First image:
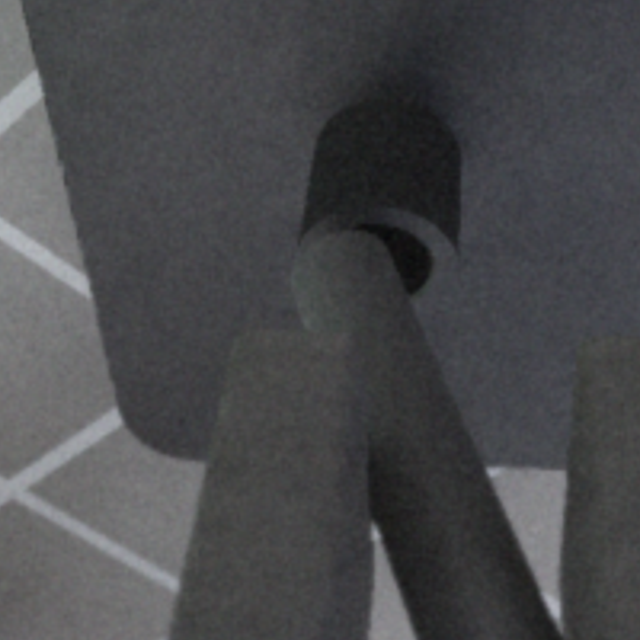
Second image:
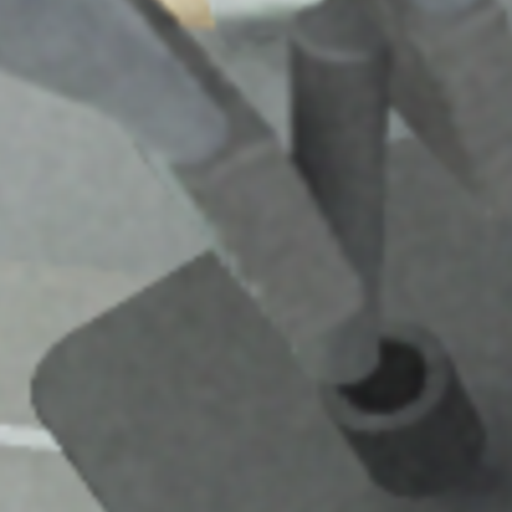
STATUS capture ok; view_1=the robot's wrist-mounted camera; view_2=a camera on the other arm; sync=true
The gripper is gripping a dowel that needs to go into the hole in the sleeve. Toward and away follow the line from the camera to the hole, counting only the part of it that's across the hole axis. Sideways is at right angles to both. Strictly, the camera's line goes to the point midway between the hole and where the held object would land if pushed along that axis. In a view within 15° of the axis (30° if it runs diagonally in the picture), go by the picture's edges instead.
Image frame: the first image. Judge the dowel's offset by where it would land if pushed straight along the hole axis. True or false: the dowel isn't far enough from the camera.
True

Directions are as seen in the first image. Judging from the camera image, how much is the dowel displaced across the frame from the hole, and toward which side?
2.5 mm toward the left

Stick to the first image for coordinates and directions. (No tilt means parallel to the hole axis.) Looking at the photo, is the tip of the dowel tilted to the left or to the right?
To the left.

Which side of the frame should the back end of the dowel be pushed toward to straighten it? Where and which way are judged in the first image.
Left

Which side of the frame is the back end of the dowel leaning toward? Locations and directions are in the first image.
Right
